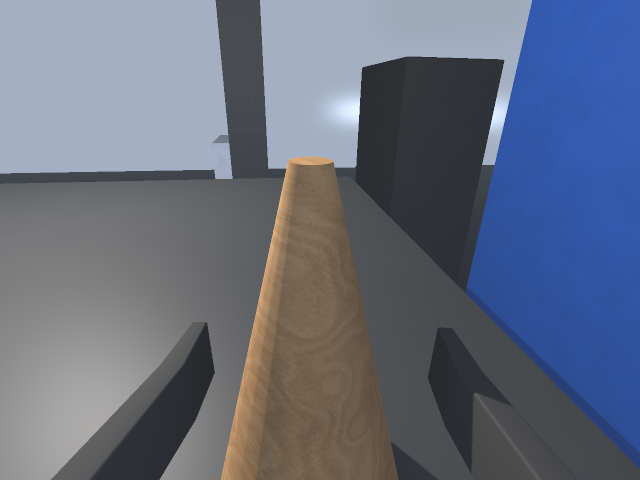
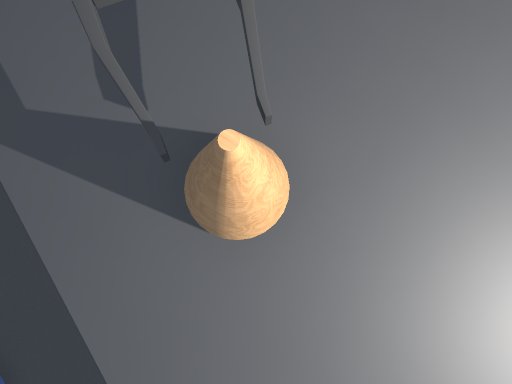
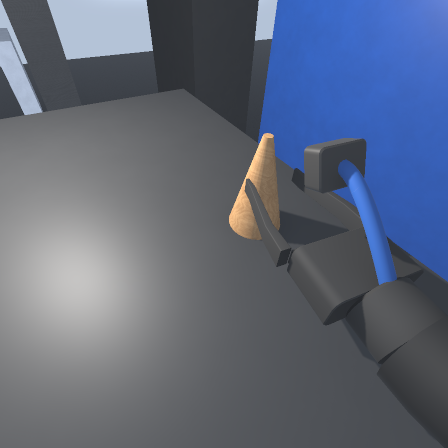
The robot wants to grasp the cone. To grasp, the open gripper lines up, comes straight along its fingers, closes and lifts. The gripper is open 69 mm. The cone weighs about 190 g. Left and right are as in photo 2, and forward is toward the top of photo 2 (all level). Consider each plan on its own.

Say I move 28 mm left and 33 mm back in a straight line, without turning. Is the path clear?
No.

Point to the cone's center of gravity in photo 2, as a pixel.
[234, 176]

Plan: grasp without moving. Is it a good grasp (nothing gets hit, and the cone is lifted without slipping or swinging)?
No

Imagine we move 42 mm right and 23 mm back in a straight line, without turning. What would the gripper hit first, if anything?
The cone
